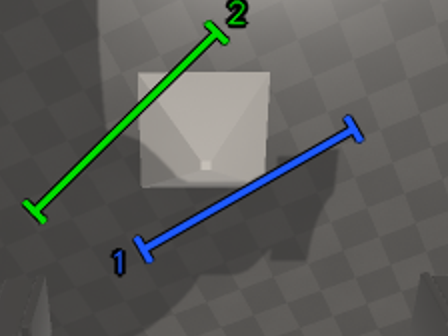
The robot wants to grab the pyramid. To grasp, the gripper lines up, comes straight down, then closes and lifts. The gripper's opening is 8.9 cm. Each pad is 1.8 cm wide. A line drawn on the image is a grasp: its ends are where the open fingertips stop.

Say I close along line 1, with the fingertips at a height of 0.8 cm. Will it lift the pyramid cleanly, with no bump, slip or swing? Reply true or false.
false
